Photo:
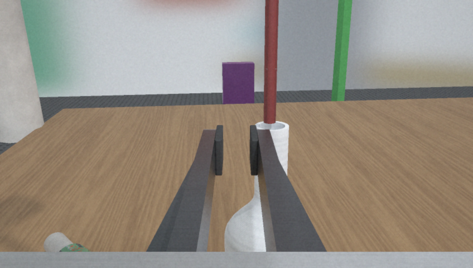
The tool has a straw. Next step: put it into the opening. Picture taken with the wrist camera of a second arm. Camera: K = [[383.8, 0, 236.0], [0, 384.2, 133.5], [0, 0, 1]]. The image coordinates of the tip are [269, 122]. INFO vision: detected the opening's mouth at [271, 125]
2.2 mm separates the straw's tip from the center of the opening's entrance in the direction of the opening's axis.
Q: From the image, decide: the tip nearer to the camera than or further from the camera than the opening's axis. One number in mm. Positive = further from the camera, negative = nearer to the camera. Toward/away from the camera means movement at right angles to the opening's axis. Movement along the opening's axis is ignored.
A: -2

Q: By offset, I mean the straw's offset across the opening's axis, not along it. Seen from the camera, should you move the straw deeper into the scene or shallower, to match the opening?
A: Deeper

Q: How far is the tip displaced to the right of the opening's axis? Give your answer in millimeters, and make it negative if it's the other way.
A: -1

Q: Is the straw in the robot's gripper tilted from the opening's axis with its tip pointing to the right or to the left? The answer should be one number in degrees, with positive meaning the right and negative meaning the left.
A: 0.0

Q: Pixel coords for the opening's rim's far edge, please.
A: [271, 121]

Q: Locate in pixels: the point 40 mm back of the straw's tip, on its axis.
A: [271, 18]

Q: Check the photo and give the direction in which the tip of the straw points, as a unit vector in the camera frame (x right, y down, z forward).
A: [0.01, 0.95, 0.32]

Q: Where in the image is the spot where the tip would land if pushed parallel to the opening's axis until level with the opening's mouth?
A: [269, 127]

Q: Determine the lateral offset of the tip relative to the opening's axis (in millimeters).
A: 2 mm
